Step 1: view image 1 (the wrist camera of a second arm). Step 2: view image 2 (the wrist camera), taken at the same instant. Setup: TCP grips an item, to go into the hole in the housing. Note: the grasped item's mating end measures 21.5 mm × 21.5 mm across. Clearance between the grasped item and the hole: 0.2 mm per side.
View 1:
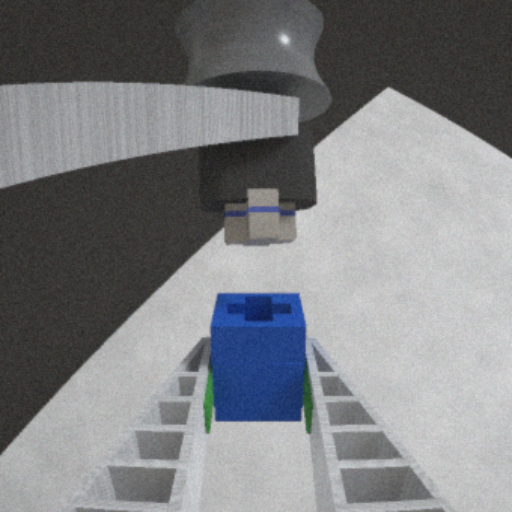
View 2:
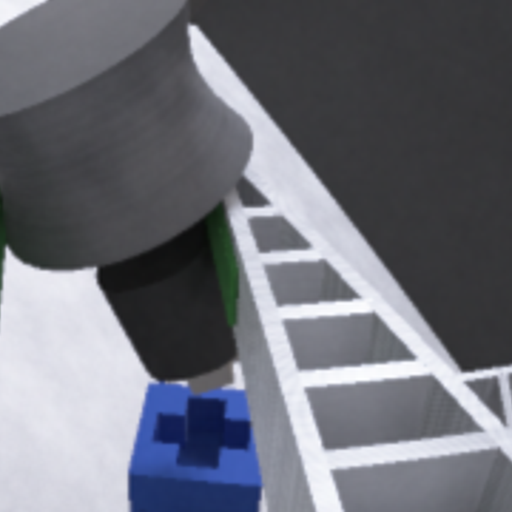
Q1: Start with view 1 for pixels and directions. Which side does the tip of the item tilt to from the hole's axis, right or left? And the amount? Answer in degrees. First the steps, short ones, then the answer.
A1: Tip at (260, 242)
50 mm back along its center line: (253, 95)
If it were straight, that would be at (259, 81)
The difference has a component of 7.1 px left
At about 3.25 px/mm, that's 7.1 / 3.25 = 2.2 mm
Its tail end leans asin(2.2 / 50) = 3° that way, so its tip points right
Answer: Right, 3°
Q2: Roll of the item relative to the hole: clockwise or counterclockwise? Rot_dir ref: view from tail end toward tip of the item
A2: Counterclockwise
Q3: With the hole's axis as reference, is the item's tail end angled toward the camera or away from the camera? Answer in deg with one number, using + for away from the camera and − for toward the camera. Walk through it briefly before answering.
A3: If it were straight, the item would be seen about 76° from end-on
It's seen about 97° from end-on
Its tail end leans 97 - 76 = 21° away from the camera, so its tip points toward the camera
Answer: 21
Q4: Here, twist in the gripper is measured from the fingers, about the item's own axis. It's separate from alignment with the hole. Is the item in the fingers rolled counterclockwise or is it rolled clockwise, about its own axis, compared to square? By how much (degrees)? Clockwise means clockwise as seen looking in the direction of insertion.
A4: Clockwise, 5°
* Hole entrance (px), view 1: (258, 308)
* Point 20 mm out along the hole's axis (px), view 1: (258, 250)
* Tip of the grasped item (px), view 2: (212, 356)
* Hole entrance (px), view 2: (202, 431)
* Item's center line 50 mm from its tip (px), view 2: (118, 166)
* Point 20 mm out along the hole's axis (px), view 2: (204, 367)
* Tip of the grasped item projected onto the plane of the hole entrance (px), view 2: (210, 430)
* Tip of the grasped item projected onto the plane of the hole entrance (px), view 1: (260, 310)
